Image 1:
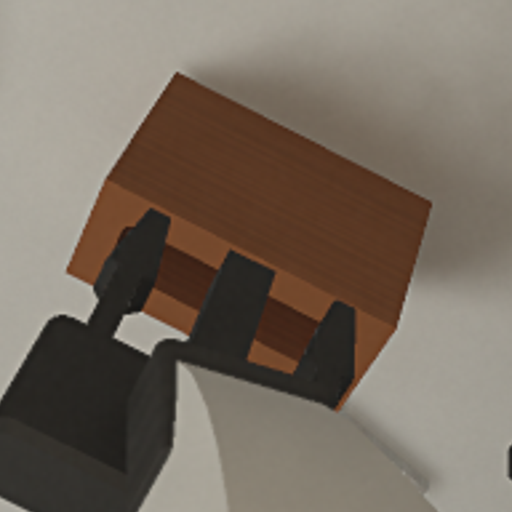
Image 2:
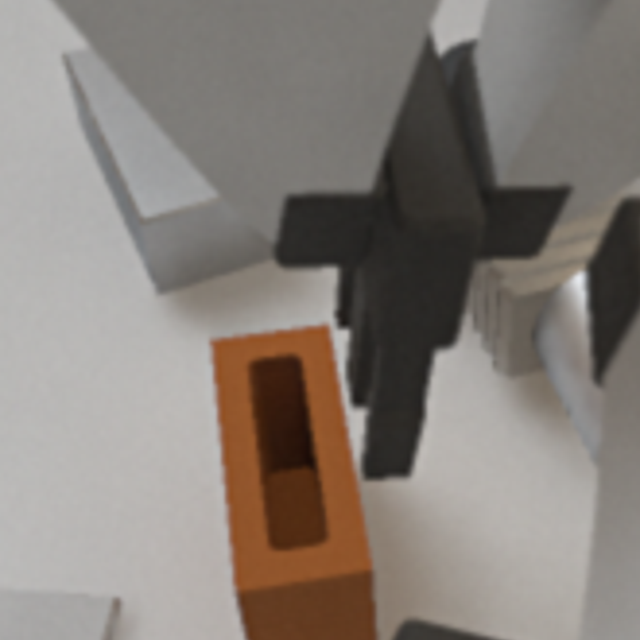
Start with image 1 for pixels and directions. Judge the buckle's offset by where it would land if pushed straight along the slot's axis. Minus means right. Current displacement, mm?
-0.9 mm
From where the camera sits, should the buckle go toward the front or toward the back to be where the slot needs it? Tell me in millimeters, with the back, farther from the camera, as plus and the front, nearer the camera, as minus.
+11.5 mm
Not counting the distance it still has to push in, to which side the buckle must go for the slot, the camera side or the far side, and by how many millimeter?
To the far side, 11.5 mm.
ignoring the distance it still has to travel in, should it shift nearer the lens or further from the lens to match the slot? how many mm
further from the lens, 11.5 mm
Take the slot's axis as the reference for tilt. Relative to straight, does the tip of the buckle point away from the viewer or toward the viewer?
away
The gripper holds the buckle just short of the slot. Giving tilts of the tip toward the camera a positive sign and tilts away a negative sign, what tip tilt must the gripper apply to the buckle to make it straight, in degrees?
+7°
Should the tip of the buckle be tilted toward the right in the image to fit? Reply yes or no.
yes
